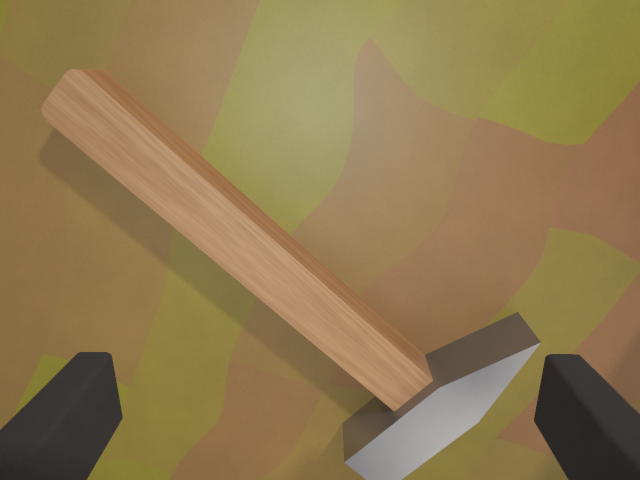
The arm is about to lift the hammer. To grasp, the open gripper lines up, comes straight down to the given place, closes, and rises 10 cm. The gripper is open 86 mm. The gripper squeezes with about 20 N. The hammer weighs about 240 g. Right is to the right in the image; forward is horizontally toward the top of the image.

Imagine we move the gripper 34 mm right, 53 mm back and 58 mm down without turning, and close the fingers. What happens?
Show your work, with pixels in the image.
Open fingertips: [302, 409] and [546, 410]
Their height above the table: 18 mm
Way in: clear.
The fingers overlap it by 2 mm from their tips.
Width at the pads: 36 mm
Once gripped, the pads press on it head-on.
Weight: about 240 g
Center of mass: [407, 392], 11 mm horizontally from the middle of where it's gripped
The pads can hold that.
Answer: It's held firmly, and lifts cleanly.

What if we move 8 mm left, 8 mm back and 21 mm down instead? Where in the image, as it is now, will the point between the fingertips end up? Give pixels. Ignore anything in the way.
[295, 361]

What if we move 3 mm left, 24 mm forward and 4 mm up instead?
[312, 290]

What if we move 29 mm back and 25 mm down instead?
[326, 418]

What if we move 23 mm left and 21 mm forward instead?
[205, 296]

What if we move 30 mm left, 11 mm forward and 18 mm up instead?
[140, 400]

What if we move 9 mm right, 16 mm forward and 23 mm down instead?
[363, 270]
